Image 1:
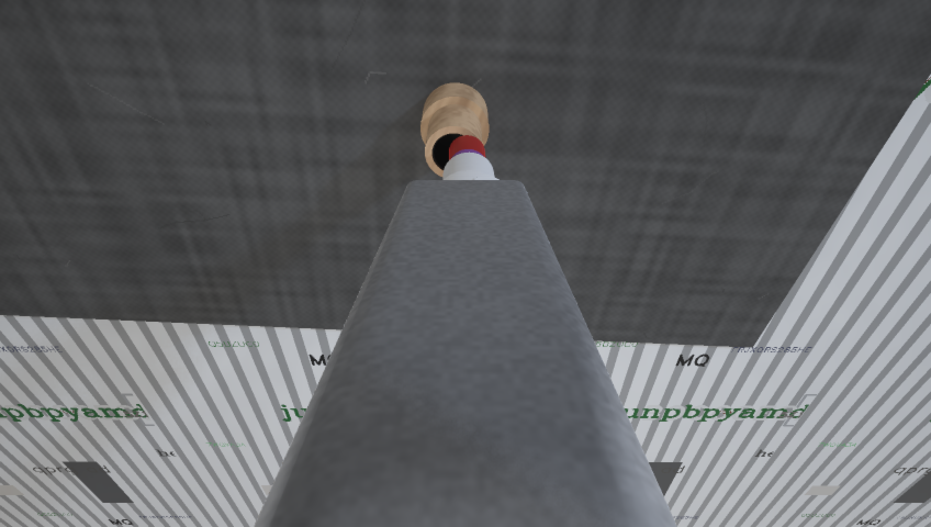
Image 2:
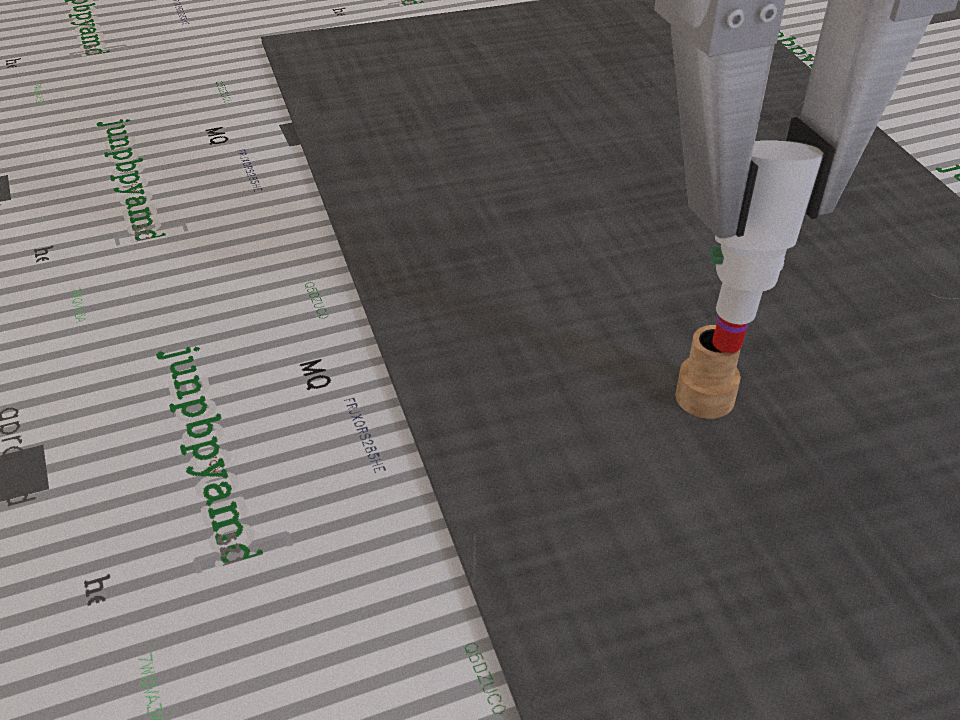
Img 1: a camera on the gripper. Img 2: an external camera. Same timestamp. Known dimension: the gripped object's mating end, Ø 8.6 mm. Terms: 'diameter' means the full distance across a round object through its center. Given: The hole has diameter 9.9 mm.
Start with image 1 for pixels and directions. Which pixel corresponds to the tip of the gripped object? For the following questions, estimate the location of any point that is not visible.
(466, 151)
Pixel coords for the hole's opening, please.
(453, 153)
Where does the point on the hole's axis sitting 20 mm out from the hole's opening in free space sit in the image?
(452, 197)
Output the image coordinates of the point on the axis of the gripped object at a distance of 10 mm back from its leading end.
(468, 170)
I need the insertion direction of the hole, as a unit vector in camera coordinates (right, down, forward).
[0.00, -0.63, 0.77]
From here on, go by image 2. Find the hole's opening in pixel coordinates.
(717, 340)
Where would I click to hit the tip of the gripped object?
(726, 343)
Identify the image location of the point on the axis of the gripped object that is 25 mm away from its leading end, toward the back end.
(745, 277)
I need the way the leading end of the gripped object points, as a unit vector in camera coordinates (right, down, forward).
[-0.04, 0.73, 0.69]
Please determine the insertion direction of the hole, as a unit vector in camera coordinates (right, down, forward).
[-0.01, 0.74, 0.68]
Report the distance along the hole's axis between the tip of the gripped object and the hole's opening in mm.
1.1 mm
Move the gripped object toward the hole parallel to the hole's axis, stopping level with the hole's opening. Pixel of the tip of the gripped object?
(726, 346)
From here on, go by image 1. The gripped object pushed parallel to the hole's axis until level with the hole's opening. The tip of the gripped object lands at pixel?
(466, 149)
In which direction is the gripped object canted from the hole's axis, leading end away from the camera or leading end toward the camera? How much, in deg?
2° away
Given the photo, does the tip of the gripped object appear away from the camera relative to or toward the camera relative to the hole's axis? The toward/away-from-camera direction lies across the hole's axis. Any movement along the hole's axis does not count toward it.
toward
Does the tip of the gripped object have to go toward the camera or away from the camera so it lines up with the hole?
away
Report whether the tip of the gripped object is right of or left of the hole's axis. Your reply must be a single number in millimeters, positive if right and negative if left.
3.1
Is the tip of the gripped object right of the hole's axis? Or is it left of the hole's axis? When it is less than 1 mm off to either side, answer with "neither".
right
